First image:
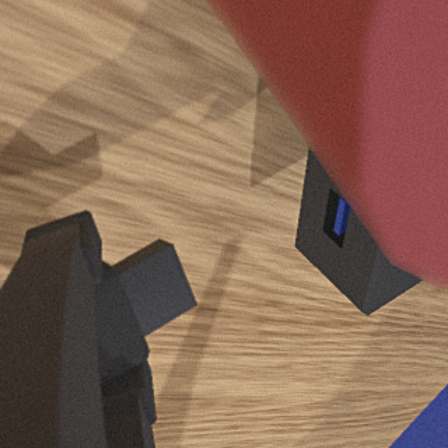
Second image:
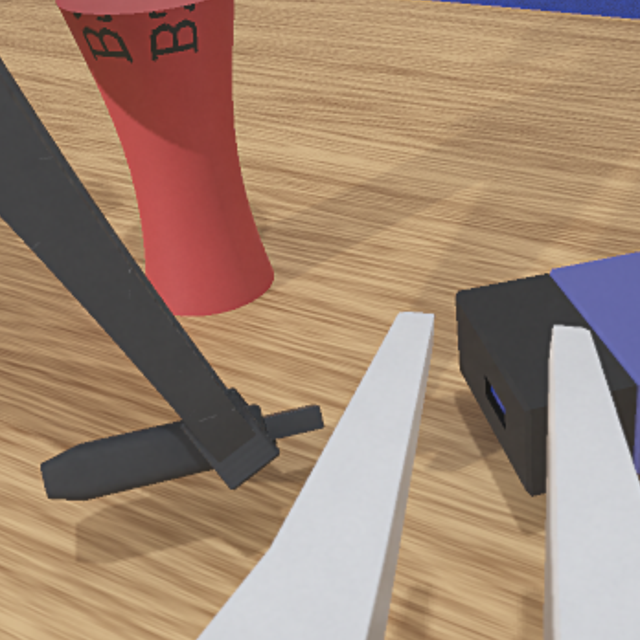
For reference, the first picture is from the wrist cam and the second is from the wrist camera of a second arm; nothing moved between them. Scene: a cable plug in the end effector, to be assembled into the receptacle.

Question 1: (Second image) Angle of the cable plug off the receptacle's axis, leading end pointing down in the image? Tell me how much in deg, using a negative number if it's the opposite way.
-1
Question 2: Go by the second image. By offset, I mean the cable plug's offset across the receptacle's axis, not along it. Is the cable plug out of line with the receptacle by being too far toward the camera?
No
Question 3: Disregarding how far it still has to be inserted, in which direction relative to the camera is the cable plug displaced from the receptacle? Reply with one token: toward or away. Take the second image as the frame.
away
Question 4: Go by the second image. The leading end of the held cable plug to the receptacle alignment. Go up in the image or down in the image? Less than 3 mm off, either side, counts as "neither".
Down
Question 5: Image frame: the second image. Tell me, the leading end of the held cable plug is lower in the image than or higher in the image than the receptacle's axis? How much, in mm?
Higher, 5 mm
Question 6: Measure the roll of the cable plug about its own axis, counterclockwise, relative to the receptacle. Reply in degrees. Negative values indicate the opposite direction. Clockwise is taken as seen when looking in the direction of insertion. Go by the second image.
33
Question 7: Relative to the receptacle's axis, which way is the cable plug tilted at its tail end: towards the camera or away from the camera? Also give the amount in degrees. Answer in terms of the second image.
Towards, 1 deg
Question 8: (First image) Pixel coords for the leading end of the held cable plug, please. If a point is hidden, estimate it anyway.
(179, 271)
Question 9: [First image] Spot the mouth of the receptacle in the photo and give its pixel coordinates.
(336, 218)
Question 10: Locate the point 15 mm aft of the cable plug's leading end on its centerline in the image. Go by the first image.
(100, 317)
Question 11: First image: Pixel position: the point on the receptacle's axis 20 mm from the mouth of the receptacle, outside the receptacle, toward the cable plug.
(247, 270)
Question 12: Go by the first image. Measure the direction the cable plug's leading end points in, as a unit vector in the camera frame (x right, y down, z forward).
[0.84, -0.45, 0.29]
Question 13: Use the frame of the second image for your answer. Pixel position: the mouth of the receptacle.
(495, 402)
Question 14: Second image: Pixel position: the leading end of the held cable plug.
(319, 415)
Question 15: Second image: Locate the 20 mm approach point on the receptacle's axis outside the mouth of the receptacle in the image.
(396, 424)
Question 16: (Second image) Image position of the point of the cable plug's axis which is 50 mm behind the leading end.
(57, 477)
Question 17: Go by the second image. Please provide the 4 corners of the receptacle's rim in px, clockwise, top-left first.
(484, 374), (504, 408), (505, 430), (485, 395)
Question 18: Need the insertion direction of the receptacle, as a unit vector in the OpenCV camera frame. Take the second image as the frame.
[0.96, -0.20, 0.21]
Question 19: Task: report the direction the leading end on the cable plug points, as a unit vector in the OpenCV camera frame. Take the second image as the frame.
[0.95, -0.22, 0.23]
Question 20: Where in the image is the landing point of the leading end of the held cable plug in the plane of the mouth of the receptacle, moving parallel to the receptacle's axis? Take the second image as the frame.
(480, 380)
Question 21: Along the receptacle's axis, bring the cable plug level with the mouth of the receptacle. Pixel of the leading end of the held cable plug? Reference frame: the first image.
(338, 179)
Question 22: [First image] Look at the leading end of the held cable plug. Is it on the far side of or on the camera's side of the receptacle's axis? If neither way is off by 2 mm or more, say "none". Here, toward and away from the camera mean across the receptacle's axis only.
Camera's side
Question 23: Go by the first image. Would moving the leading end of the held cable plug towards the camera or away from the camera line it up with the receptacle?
Away
